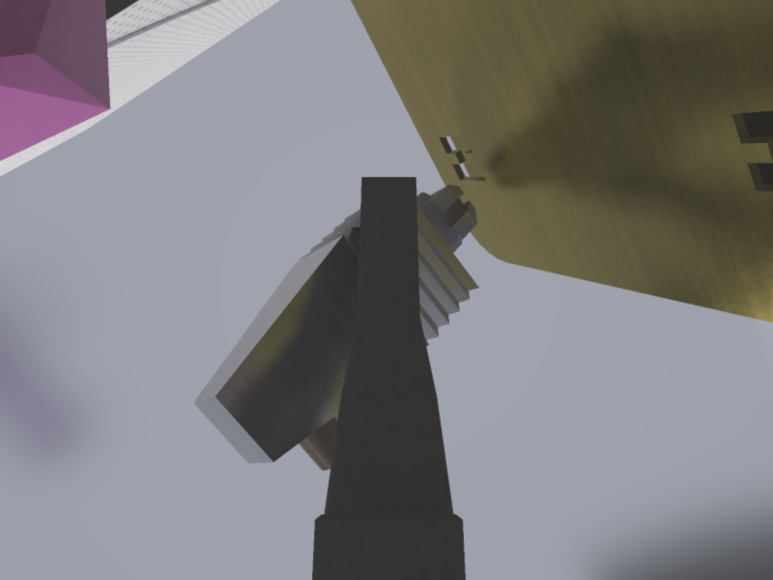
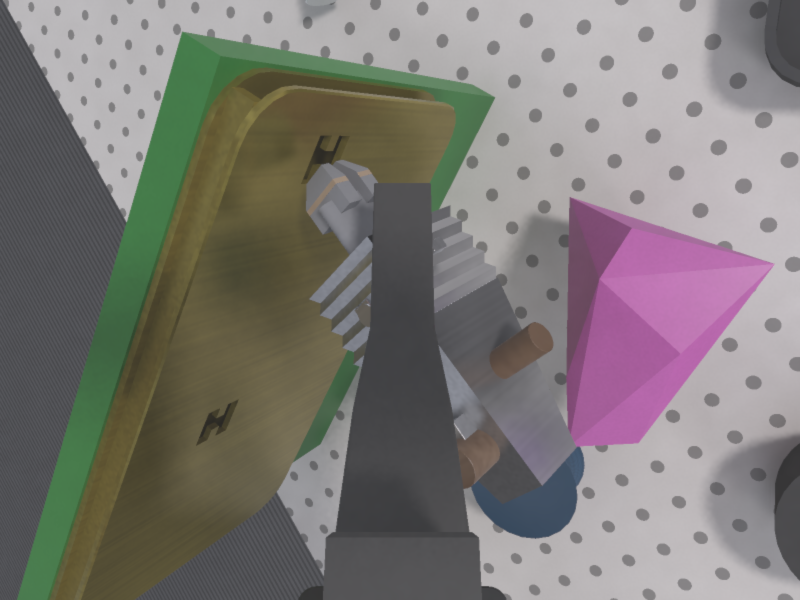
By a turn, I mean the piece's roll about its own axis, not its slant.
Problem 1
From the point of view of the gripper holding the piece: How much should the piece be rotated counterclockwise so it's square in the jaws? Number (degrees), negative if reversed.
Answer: 32
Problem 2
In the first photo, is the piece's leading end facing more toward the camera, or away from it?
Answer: Away
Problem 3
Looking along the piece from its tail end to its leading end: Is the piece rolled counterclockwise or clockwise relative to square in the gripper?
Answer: Clockwise
